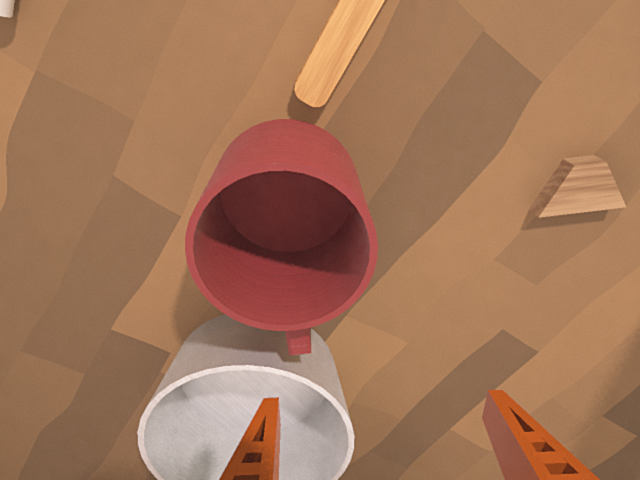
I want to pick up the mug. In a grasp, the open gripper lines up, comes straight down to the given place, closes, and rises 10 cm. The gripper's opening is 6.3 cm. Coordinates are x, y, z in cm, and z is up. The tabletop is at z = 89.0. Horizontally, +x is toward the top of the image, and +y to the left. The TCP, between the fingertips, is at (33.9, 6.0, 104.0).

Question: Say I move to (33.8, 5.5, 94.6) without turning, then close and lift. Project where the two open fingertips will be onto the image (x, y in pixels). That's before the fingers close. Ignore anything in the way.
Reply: (299, 257) and (427, 254)

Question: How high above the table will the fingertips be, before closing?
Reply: 5.6 cm

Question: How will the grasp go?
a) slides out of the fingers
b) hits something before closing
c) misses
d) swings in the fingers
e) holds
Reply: e
